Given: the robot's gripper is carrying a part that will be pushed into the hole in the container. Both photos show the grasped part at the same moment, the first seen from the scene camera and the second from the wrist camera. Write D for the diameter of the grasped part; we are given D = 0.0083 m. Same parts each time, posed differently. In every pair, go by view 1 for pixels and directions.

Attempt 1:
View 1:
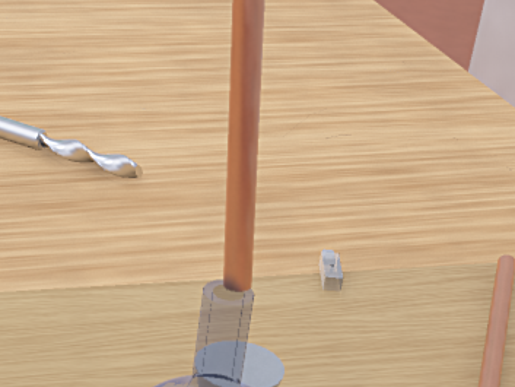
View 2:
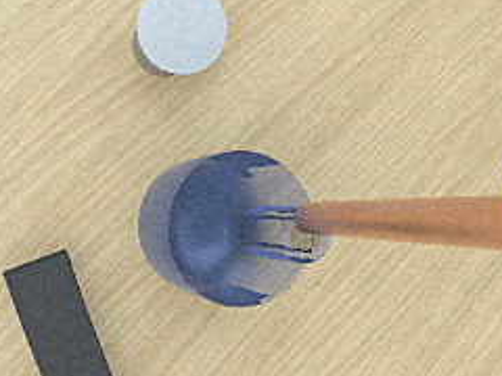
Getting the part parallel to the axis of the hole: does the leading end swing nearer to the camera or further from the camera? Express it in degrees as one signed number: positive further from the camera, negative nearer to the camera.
+2
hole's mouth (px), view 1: [228, 292]
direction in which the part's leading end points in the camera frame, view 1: [0.00, 0.86, 0.51]

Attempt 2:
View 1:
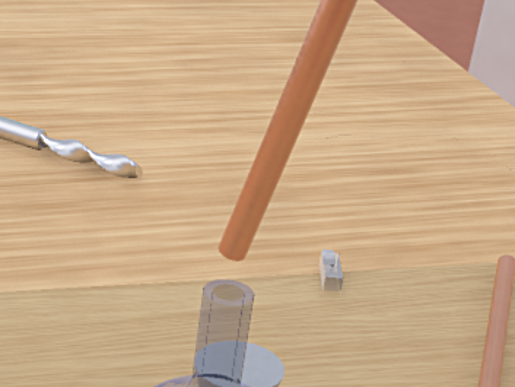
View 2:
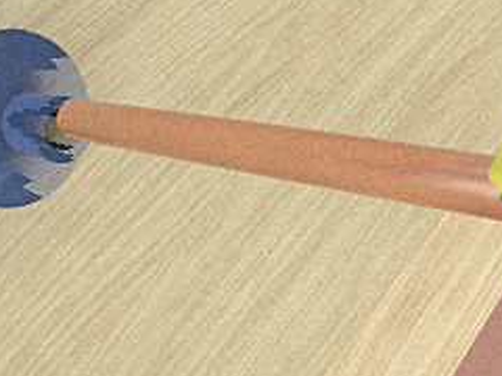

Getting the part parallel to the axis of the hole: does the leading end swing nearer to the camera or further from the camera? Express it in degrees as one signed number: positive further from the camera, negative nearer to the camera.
-7
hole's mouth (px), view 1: [228, 292]
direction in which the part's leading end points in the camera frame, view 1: [-0.29, 0.71, 0.64]

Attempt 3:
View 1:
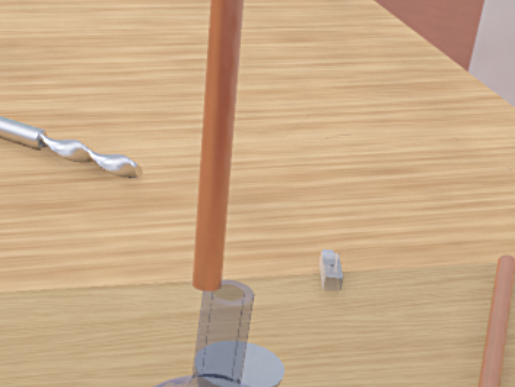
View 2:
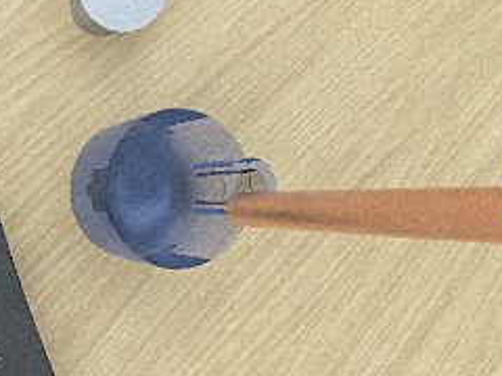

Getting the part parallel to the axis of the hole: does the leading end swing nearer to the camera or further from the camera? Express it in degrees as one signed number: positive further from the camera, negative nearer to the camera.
+2
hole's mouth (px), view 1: [228, 292]
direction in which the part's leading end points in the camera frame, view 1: [-0.04, 0.85, 0.52]

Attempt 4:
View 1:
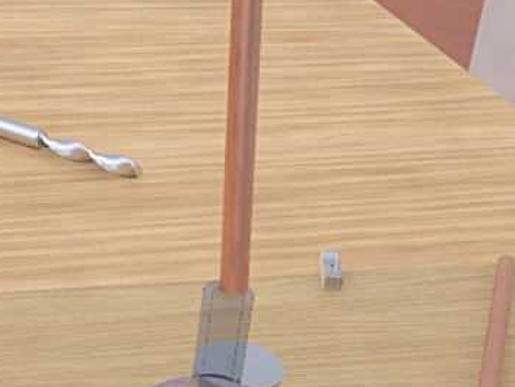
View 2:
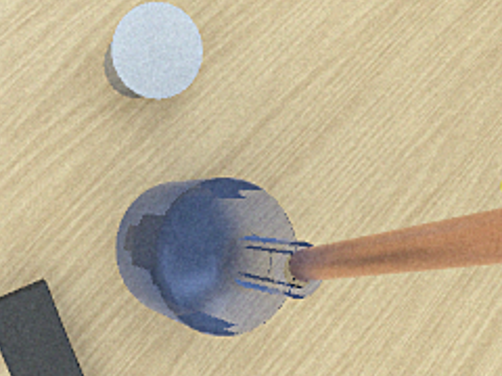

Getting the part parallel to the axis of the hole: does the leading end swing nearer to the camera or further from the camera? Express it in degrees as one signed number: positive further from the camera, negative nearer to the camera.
+10
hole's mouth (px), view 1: [228, 292]
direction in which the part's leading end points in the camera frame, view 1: [-0.02, 0.92, 0.39]

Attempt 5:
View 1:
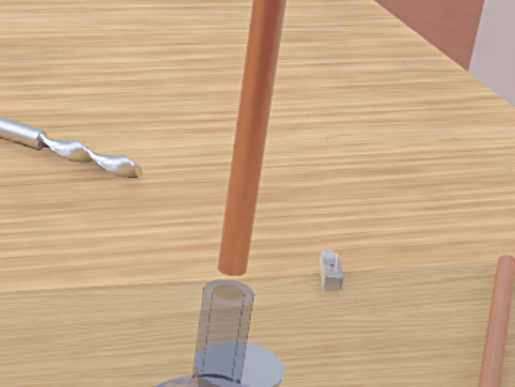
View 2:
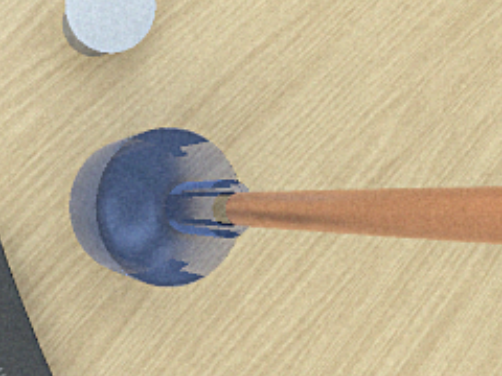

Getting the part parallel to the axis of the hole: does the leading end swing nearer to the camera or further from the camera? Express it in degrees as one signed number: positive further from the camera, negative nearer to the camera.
0
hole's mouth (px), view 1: [228, 292]
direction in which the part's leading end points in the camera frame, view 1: [-0.09, 0.83, 0.55]

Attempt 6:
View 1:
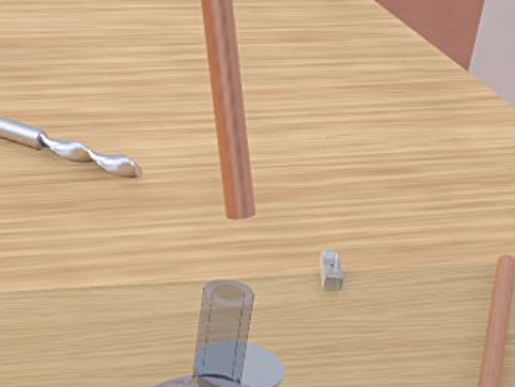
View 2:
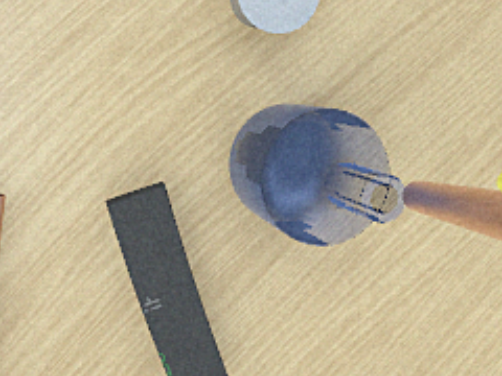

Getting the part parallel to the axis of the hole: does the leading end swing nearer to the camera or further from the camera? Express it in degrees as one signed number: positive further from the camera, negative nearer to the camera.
+12
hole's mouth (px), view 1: [228, 292]
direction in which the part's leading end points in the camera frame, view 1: [0.13, 0.93, 0.34]
